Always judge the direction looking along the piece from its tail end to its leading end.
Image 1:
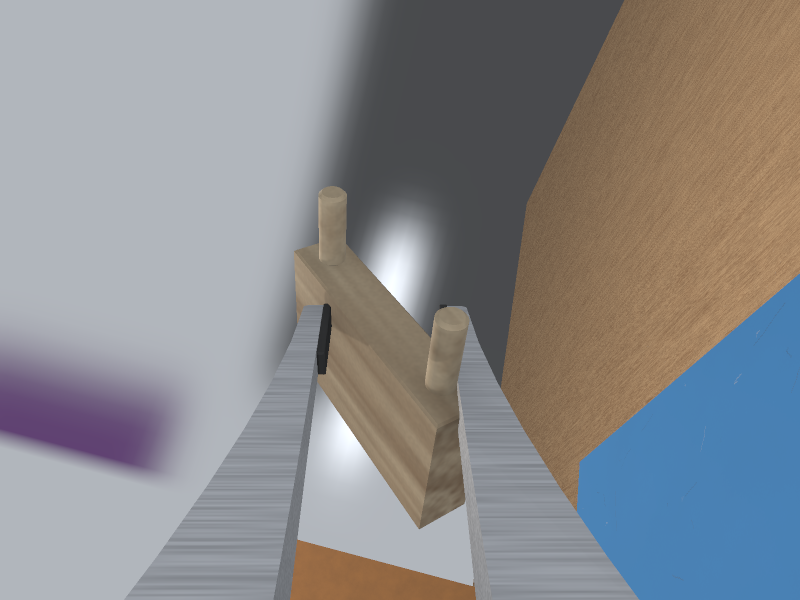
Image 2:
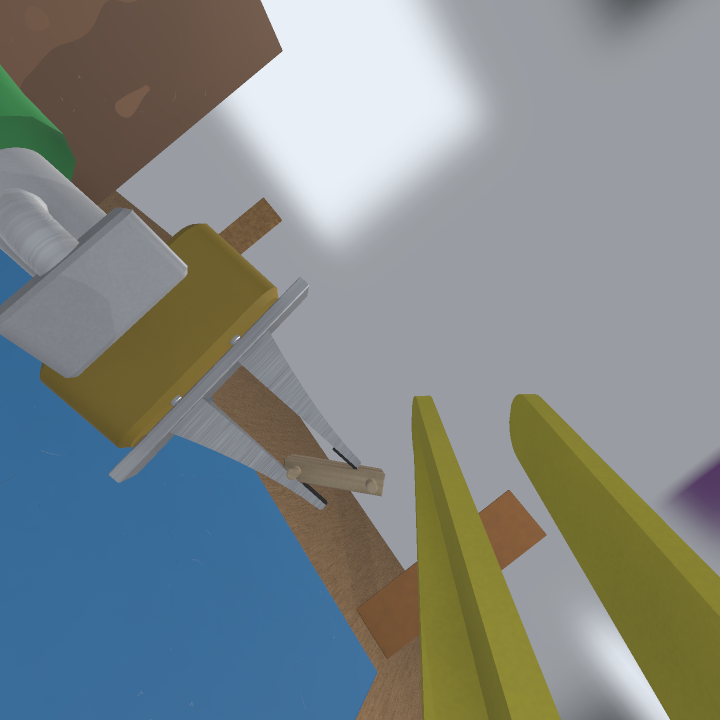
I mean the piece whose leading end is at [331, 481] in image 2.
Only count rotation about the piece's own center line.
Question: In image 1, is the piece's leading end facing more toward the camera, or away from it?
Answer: toward
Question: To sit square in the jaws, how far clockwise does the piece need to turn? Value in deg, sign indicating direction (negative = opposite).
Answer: -32
